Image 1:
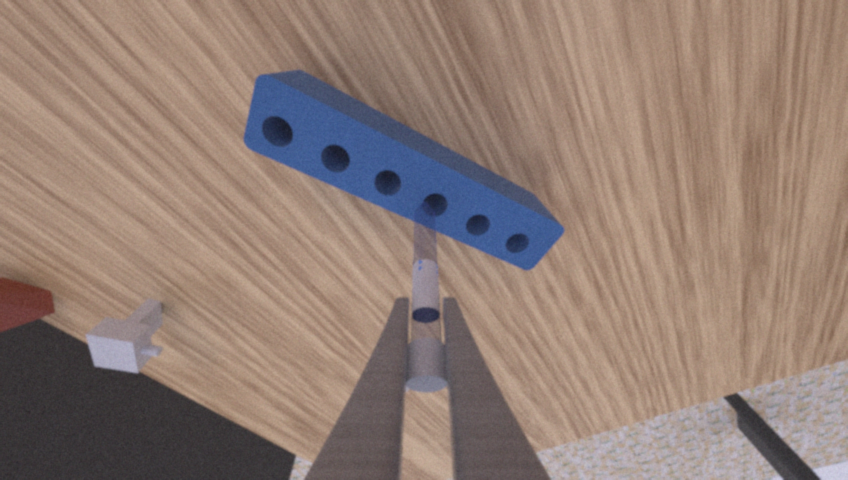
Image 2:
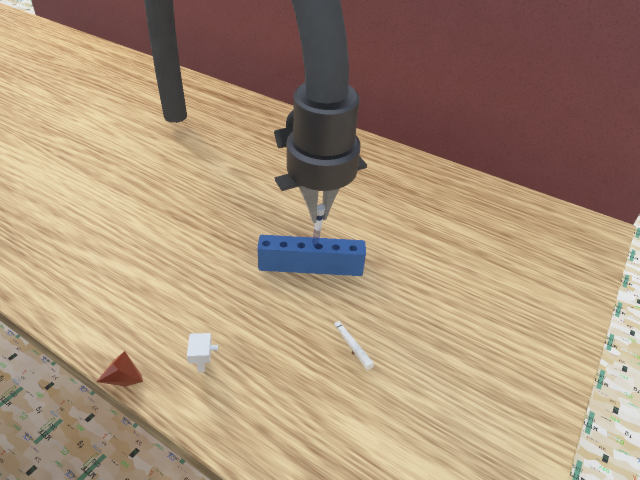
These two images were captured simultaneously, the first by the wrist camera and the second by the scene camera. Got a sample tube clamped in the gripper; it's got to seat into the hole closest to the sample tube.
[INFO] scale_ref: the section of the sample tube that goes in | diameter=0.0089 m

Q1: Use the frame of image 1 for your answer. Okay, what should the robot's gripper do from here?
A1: Swing the sample tube's rear end 3.5° right and 10.3° toward the camera, pivoting on its tip. Shift the sample tube 4.6 mm right and 1.8 mm away from the camera. Then push it straight in.
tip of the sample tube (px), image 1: (424, 203)
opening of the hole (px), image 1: (435, 205)
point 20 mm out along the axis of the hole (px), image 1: (438, 226)
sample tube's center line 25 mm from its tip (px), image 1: (425, 240)
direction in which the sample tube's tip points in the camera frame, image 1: [0.00, -0.68, 0.74]
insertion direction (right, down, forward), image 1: [-0.04, -0.53, 0.85]
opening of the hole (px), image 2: (318, 246)
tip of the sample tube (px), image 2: (314, 246)
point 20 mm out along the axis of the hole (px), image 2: (319, 235)
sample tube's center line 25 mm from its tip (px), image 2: (316, 235)
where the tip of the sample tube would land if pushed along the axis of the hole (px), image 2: (314, 246)
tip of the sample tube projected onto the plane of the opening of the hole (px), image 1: (424, 203)
